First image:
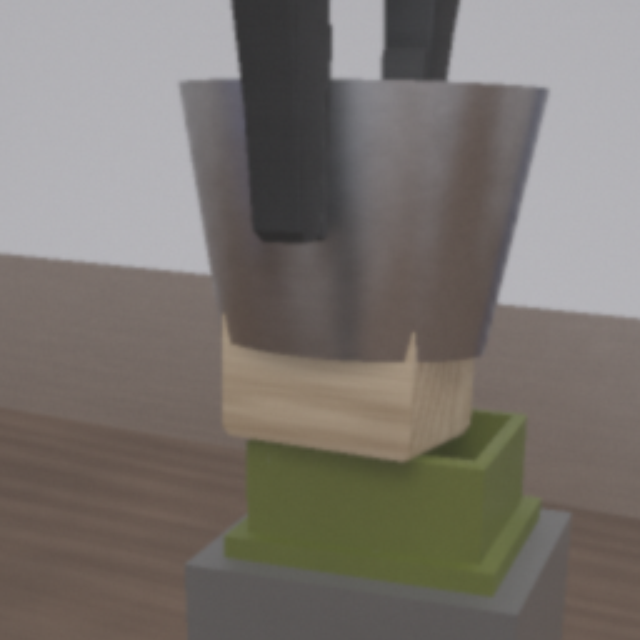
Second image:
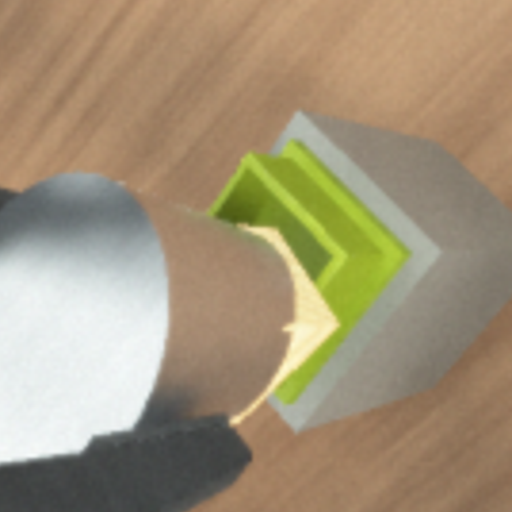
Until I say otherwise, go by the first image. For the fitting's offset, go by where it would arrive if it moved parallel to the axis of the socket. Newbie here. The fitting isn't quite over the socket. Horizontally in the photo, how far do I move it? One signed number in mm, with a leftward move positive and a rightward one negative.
-4.8 mm

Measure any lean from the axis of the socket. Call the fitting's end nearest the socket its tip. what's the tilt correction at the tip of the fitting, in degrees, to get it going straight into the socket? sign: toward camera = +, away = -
-4°

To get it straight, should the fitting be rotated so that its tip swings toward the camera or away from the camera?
Away from the camera

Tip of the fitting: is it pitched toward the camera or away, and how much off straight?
Toward, 4°

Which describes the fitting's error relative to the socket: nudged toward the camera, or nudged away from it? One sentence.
It's nudged toward the camera.
